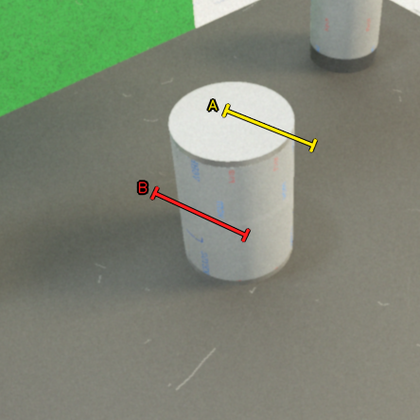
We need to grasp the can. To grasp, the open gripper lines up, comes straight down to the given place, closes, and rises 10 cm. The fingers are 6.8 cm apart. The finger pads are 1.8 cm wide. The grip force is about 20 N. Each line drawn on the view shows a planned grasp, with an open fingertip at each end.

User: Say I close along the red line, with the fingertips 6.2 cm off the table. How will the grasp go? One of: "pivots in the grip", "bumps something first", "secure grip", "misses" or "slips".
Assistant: slips
